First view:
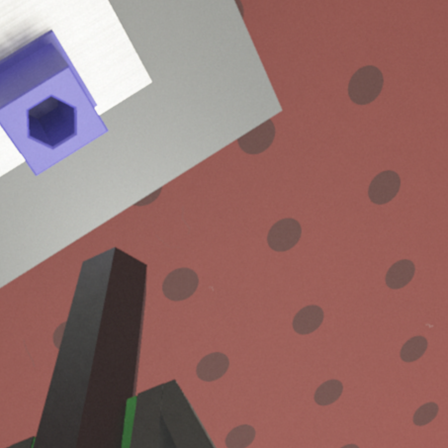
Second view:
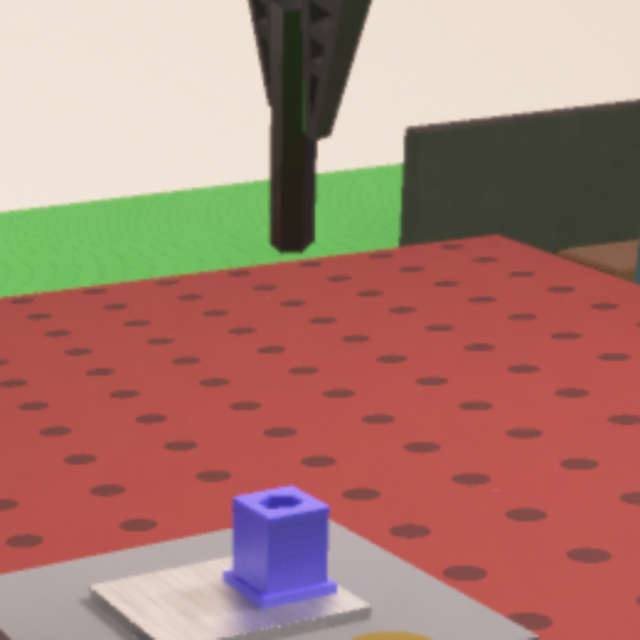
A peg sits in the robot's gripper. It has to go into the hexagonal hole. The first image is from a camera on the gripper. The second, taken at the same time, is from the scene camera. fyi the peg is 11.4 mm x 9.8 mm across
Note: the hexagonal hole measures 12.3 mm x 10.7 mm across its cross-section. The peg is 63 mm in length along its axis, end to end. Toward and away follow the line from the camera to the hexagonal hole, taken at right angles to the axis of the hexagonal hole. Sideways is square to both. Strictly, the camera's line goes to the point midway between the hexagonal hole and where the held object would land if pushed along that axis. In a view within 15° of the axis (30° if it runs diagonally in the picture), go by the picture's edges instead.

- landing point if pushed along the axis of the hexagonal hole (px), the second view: (286, 504)
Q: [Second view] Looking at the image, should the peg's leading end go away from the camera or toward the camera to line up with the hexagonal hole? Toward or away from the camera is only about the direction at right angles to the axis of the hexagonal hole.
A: away
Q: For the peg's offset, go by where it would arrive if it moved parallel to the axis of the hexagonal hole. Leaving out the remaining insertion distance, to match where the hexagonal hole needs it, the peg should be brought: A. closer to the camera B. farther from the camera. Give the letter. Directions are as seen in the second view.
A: B
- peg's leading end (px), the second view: (291, 243)
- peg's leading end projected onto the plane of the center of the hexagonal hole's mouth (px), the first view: (39, 130)
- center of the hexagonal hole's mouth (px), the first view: (52, 122)
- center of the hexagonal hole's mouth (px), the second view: (280, 501)
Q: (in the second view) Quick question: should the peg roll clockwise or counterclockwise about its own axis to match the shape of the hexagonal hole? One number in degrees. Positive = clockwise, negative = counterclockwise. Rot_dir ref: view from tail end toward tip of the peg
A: 0
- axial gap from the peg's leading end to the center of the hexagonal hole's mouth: 70 mm
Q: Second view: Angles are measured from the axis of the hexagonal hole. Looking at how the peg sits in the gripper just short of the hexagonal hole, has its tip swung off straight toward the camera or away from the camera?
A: Its tip has swung 20° away from the camera.
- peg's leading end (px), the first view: (114, 278)
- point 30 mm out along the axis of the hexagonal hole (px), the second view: (282, 395)
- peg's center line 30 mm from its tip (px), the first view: (92, 403)
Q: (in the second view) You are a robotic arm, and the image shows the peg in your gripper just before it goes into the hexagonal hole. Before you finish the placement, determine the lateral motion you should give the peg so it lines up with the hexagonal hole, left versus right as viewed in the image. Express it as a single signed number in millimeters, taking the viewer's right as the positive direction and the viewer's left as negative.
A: -2 mm
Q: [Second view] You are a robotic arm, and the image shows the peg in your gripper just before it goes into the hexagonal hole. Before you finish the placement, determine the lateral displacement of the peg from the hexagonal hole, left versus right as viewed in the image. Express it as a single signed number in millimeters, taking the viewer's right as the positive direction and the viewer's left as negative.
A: +2 mm
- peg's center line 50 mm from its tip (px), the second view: (295, 53)
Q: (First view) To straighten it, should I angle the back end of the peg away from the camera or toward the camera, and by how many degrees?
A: Away from the camera, 9 degrees
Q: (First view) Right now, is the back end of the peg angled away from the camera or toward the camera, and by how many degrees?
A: Toward the camera, 9 degrees
